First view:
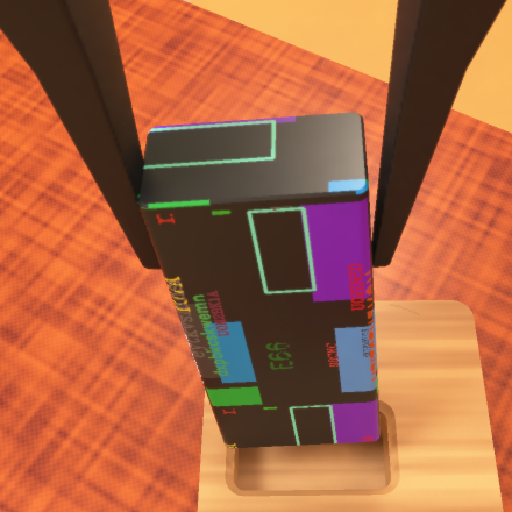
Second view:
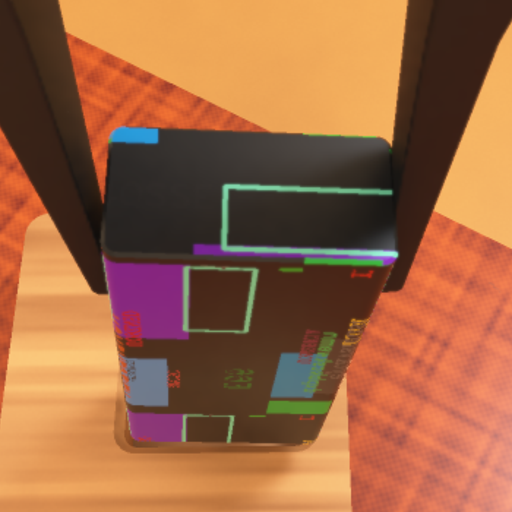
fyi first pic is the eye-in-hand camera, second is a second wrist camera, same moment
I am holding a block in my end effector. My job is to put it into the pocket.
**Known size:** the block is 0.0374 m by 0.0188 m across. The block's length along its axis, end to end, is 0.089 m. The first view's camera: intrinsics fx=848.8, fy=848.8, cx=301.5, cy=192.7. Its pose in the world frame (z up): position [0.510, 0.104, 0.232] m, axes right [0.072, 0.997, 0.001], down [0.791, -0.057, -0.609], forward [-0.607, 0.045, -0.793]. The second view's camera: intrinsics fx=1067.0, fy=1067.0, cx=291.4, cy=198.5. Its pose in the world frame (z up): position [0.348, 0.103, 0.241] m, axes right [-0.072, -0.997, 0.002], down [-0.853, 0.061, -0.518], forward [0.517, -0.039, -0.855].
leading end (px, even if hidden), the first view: (301, 409)
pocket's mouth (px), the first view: (312, 446)
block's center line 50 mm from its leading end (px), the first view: (279, 292)
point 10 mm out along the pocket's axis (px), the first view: (312, 430)
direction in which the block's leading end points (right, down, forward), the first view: [0.09, 0.66, 0.75]
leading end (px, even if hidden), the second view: (225, 396)
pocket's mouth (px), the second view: (216, 396)
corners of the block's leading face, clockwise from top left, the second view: (137, 352), (314, 356), (315, 442), (132, 439)
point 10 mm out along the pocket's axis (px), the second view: (214, 379)
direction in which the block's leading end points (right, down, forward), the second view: [-0.09, 0.46, 0.88]
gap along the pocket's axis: 12 mm
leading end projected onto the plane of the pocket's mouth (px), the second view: (228, 417)
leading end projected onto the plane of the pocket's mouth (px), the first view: (301, 428)

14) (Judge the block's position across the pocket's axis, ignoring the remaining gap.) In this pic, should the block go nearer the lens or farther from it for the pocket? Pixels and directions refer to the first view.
Nearer

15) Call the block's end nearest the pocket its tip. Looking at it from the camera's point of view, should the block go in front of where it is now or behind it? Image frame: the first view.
front

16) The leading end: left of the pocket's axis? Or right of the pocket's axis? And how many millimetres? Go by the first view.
left, 3 mm

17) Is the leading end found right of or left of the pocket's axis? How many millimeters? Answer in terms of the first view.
left, 3 mm

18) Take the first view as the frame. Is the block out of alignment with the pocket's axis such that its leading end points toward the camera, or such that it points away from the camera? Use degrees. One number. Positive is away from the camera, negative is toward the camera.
-4

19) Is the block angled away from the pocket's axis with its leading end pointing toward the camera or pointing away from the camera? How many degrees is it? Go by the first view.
toward, 4°

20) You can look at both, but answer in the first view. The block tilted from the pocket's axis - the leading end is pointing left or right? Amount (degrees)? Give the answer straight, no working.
right, 5°

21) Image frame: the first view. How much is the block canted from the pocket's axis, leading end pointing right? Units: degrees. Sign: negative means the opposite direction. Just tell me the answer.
+5
